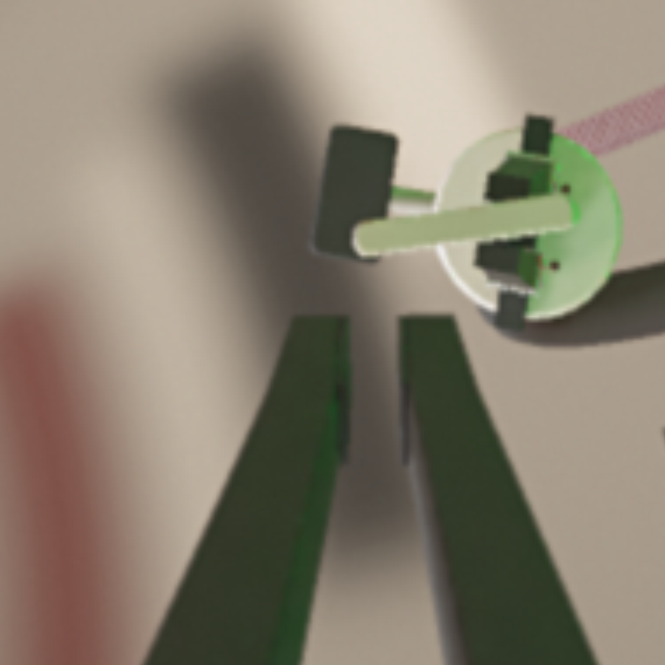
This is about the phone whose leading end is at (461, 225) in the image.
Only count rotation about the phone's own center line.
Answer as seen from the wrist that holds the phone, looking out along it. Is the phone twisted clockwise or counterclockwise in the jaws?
clockwise
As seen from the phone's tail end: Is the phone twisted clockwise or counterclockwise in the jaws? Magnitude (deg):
clockwise, 18°
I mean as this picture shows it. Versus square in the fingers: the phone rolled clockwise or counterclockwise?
counterclockwise
